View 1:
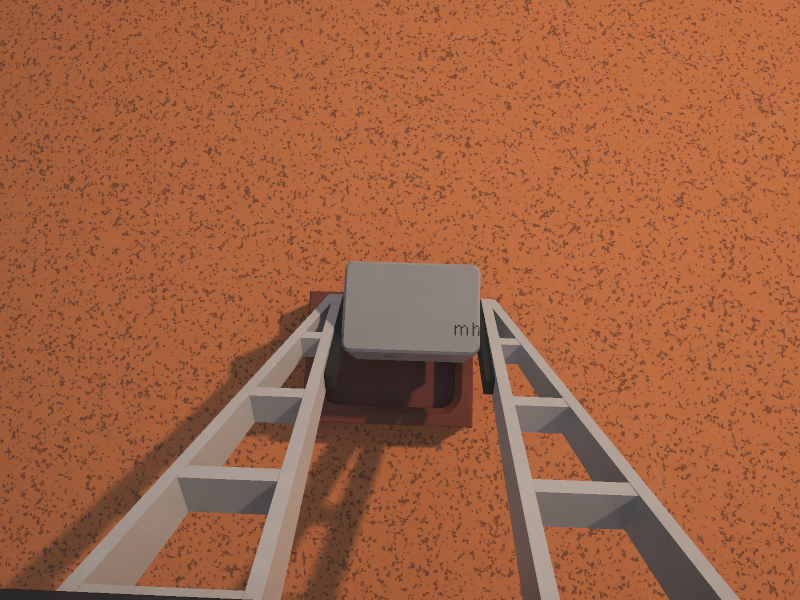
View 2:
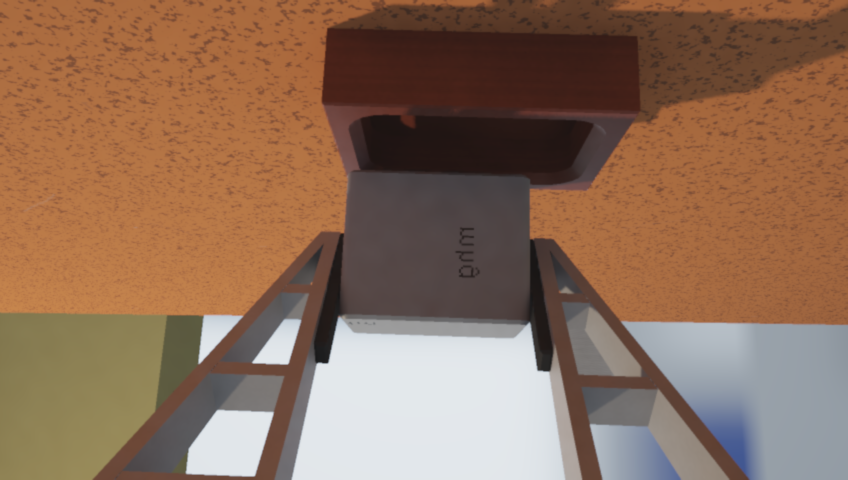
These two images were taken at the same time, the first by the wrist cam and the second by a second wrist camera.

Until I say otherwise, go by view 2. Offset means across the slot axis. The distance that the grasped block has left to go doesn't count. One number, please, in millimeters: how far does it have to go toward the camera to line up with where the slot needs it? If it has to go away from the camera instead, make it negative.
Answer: +10.4 mm
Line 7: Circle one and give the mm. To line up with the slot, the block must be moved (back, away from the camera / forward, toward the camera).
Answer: Forward, toward the camera, 10.4 mm
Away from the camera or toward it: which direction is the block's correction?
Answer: Toward the camera.
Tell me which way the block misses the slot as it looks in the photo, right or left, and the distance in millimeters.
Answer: Left, 6.7 millimeters
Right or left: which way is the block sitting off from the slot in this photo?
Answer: left
